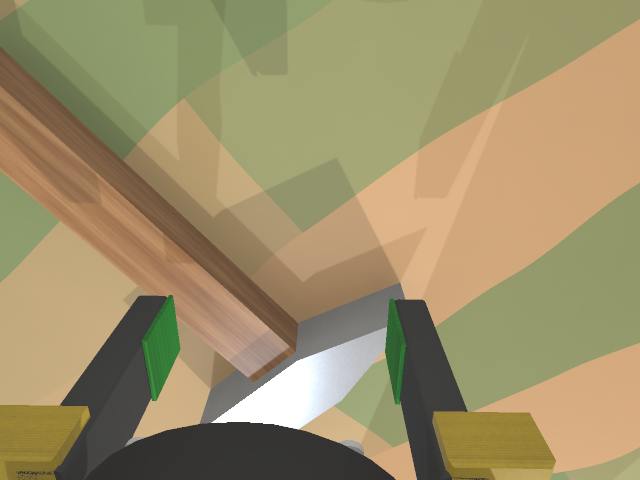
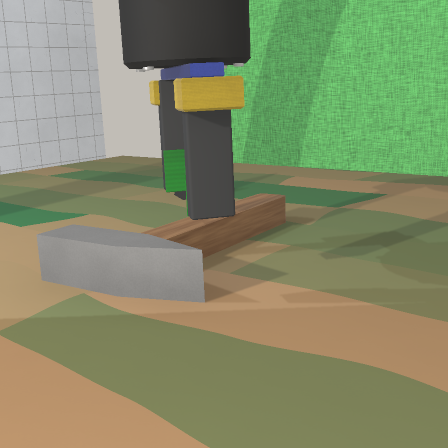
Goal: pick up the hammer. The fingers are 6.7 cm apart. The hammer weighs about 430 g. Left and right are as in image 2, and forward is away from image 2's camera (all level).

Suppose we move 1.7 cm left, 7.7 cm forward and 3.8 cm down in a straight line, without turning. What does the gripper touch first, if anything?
The hammer
